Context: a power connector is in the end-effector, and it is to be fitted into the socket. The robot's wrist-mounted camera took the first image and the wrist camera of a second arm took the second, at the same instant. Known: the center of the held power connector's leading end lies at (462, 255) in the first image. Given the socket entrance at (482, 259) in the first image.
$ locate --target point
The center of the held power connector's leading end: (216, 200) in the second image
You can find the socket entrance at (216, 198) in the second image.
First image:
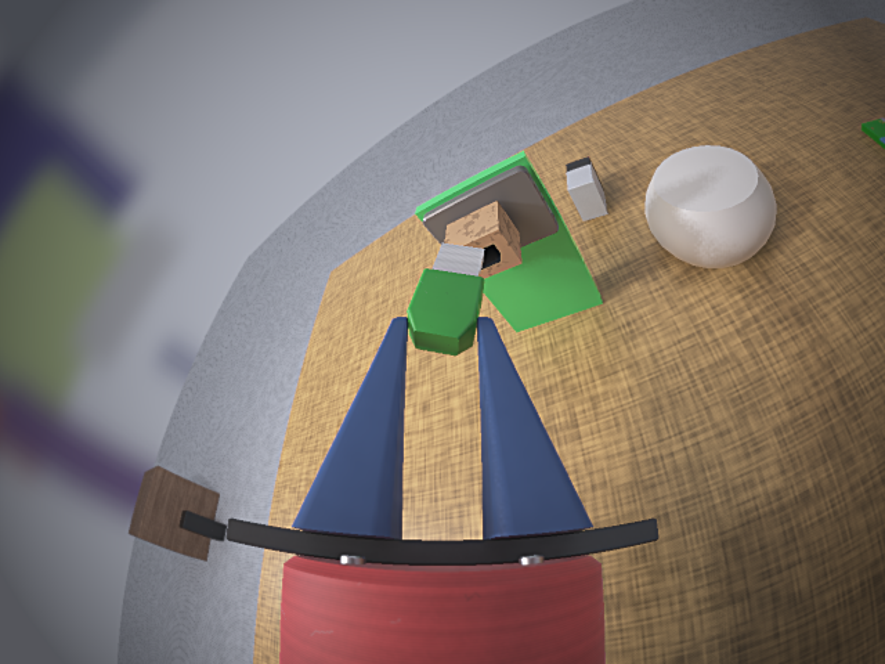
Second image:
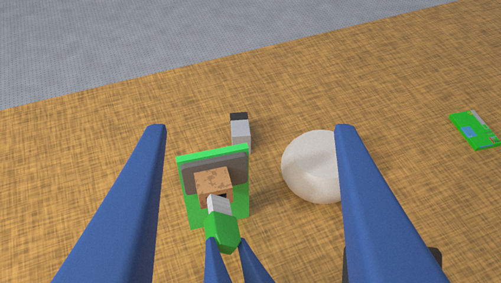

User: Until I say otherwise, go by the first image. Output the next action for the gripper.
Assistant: Swing the power connector's rear end 7 degrees right and 4 degrees away from the camera, pivoting on its tip. Turn it 36 degrees counterclockwise, as seen from its rear end. Shift the power connector 8 mm right and 9 mm away from the camera. Then push it straight in.
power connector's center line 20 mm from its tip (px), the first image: (452, 290)
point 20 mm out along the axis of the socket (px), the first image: (481, 294)
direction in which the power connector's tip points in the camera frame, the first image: [0.22, -0.73, 0.65]
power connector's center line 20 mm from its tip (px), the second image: (220, 221)
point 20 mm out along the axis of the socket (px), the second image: (222, 220)
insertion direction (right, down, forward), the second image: [-0.25, -0.72, 0.64]
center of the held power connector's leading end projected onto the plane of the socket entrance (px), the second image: (213, 189)
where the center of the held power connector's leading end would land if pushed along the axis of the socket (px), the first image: (463, 240)
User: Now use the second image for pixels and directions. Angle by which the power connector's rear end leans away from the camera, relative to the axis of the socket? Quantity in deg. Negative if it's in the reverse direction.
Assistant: -8
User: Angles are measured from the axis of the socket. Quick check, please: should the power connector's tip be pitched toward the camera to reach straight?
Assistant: Yes
